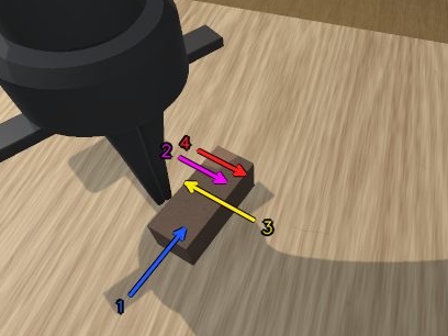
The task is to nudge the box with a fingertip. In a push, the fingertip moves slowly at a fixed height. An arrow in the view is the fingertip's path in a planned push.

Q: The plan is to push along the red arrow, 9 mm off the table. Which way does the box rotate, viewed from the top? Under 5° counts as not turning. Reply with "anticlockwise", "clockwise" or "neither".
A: clockwise
